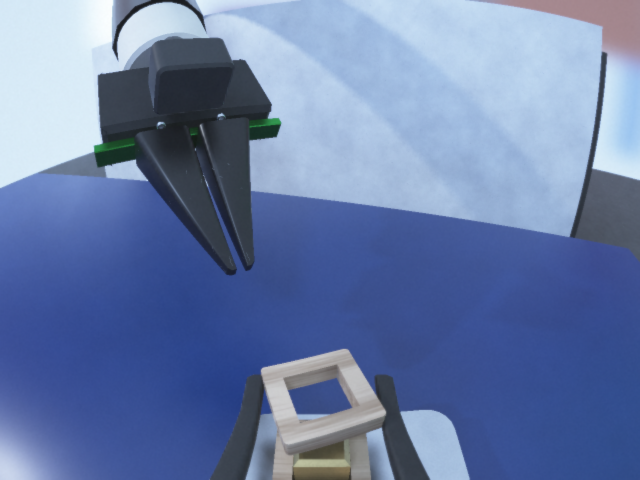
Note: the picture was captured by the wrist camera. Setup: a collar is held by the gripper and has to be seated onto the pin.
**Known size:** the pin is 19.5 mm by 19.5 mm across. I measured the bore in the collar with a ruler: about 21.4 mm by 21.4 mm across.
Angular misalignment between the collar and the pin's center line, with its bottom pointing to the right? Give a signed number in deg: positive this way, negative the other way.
0

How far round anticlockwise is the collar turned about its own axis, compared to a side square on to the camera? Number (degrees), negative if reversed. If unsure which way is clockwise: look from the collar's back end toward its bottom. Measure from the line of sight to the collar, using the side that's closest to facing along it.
+19

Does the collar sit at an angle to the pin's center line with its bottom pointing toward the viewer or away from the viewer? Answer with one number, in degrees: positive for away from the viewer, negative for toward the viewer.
0

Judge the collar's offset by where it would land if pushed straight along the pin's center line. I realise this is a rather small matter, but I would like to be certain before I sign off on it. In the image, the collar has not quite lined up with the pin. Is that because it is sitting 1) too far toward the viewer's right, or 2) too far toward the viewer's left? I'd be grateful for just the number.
2

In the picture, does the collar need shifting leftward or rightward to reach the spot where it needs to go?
It needs shifting rightward.

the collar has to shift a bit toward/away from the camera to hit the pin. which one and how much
toward, 13.4 mm

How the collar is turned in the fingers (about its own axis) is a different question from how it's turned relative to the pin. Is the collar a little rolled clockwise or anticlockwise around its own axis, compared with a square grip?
anticlockwise

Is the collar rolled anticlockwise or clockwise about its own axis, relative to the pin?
anticlockwise

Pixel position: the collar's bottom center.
(320, 404)

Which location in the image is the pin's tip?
(321, 441)

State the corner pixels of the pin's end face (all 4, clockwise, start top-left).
(300, 423), (342, 423), (344, 459), (298, 459)

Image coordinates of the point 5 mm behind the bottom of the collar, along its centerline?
(320, 396)

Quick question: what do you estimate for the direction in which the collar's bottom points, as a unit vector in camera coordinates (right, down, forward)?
[0.00, 0.89, 0.45]

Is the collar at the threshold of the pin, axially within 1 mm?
no

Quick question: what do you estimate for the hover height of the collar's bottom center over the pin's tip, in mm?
4.5 mm

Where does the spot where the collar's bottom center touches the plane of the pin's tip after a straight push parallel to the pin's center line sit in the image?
(320, 411)

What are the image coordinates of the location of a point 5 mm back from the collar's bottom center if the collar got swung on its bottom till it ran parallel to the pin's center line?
(320, 396)

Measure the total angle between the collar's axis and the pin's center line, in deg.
0°
